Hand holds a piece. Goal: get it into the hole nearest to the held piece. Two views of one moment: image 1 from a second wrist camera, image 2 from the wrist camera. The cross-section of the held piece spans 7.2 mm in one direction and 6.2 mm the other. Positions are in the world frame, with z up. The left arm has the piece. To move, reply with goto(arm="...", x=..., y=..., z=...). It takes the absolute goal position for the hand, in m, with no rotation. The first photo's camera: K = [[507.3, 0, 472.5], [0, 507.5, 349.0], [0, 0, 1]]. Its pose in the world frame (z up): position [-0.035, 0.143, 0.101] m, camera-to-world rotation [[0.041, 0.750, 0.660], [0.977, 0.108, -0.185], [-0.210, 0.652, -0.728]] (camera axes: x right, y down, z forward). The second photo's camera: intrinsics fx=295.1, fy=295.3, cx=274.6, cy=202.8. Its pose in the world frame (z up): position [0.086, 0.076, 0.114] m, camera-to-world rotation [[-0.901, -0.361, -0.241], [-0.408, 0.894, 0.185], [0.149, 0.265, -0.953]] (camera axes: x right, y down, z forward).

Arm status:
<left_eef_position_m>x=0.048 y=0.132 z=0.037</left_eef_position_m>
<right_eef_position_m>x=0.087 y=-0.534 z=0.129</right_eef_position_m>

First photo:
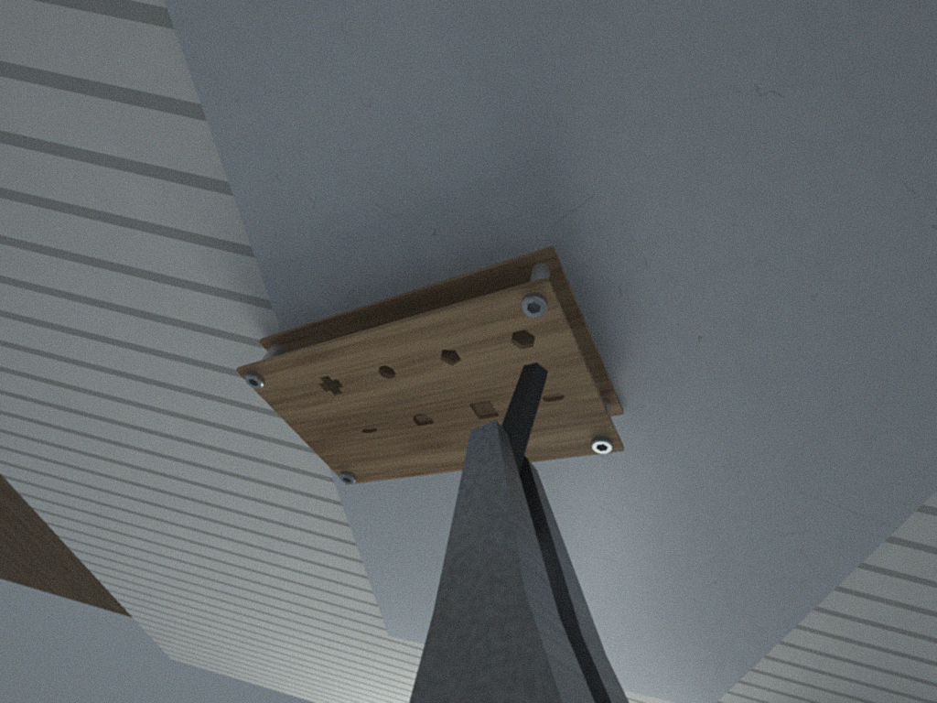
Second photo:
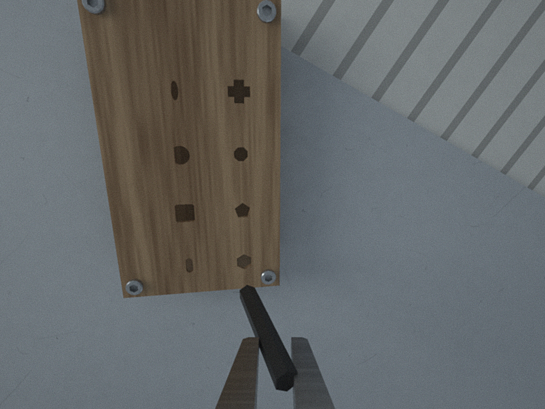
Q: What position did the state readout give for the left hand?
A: x=0.048 y=0.132 z=0.037
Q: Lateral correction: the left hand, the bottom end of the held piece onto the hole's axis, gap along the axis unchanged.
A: goto(arm="left", x=0.051, y=0.127, z=0.037)
